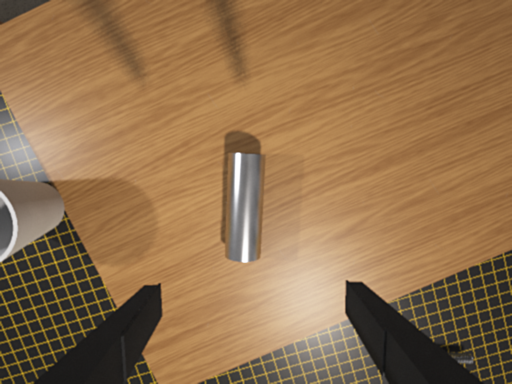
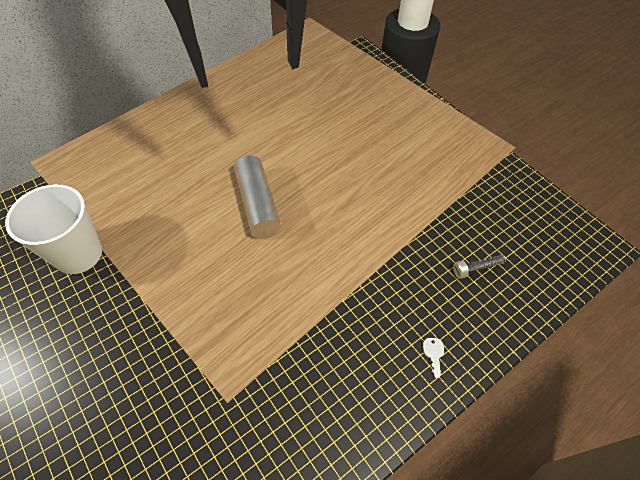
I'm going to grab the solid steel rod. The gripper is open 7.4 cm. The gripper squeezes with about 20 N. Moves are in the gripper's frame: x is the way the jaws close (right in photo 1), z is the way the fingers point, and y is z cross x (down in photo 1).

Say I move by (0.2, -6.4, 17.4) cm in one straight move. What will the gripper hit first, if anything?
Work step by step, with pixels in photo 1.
Path of the gripper's tip: (253, 298) to (254, 147)
Height above the table: 19.4 cm to 1.9 cm
Nothing is in the way.
Answer: Nothing

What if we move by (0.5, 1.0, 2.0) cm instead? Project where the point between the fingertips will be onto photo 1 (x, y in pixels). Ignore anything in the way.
(265, 298)

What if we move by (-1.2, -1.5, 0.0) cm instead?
(223, 263)

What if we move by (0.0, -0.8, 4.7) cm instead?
(253, 244)

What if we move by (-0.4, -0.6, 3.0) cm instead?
(244, 258)

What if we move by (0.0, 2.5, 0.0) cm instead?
(254, 355)

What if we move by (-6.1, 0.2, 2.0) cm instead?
(122, 283)

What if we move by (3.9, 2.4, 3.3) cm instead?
(329, 310)

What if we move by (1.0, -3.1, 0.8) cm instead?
(277, 217)
